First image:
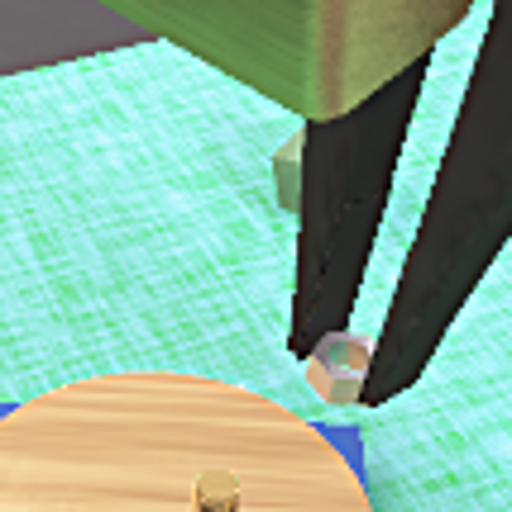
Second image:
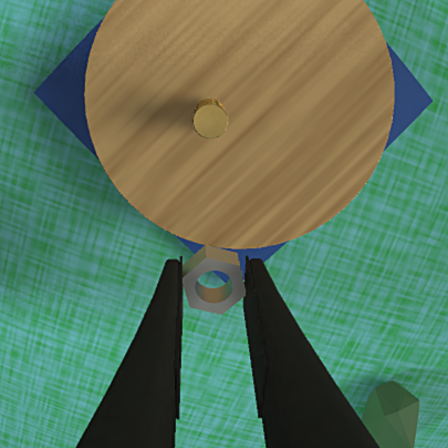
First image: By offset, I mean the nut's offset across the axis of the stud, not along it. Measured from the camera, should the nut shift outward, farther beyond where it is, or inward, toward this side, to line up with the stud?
Inward
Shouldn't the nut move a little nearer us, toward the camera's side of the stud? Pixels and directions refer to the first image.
Yes
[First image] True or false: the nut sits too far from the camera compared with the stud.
True
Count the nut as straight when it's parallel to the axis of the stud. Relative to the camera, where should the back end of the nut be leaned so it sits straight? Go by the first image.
Toward the camera
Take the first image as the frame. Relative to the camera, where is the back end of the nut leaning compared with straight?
Away from the camera
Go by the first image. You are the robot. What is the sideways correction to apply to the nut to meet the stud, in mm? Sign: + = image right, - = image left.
-23 mm
